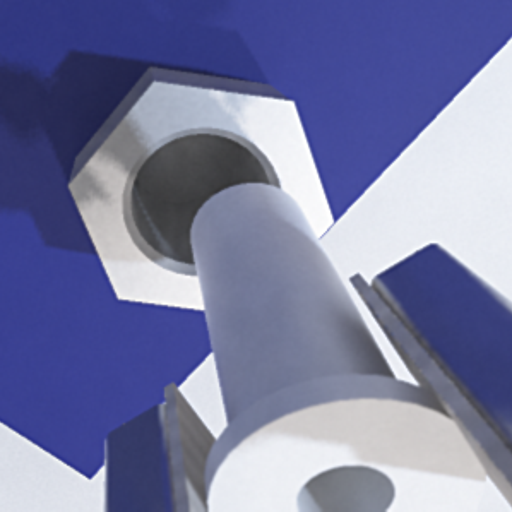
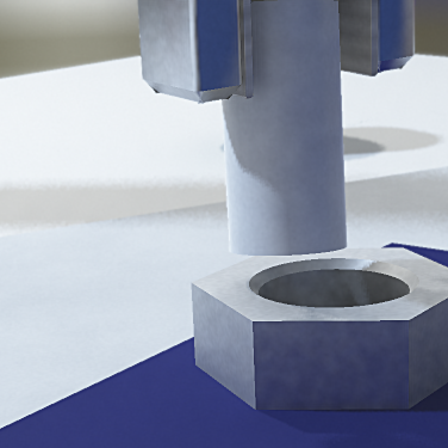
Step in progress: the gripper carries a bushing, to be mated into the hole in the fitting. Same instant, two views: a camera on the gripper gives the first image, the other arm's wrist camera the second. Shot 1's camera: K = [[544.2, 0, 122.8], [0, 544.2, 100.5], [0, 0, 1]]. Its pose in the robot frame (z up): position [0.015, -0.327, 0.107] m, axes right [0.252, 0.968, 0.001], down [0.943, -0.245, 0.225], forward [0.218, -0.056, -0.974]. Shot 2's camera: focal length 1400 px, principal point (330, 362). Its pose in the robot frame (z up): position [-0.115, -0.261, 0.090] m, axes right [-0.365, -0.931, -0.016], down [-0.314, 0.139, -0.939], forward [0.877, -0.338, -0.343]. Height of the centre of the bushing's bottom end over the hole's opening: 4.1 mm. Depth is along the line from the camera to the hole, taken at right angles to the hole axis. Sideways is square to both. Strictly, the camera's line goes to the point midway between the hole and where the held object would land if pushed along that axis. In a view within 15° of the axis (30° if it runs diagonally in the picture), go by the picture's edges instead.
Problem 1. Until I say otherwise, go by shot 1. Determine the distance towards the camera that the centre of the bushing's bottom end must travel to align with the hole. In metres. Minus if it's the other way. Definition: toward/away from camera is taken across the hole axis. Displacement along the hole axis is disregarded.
0.0043

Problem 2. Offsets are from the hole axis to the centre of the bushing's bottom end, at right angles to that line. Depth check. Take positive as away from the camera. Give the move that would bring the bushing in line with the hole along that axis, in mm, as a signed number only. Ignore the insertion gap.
-4.3
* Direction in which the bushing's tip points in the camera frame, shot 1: [-0.01, -0.37, 0.93]
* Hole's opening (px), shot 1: (202, 204)
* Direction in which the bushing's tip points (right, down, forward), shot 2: [0.04, 0.98, 0.20]
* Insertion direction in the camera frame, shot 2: [0.02, 0.94, 0.34]

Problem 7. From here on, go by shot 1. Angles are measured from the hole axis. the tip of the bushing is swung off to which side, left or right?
right
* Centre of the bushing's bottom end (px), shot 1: (248, 233)

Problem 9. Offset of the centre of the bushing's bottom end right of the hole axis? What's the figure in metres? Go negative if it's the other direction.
0.0042
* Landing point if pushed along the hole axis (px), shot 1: (241, 220)
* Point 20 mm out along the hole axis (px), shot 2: (331, 127)
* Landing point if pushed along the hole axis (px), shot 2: (289, 278)
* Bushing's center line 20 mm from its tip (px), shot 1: (293, 356)
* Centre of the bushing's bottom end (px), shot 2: (288, 248)

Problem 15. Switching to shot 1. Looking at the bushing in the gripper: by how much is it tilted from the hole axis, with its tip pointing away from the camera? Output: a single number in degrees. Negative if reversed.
-8
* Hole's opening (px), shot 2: (333, 281)
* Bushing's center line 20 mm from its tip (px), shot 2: (281, 91)

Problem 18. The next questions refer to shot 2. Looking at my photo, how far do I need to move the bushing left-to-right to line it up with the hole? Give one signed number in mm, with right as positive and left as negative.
+5.8 mm

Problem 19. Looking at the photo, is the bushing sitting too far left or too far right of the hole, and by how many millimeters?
Too far left, 5.8 mm
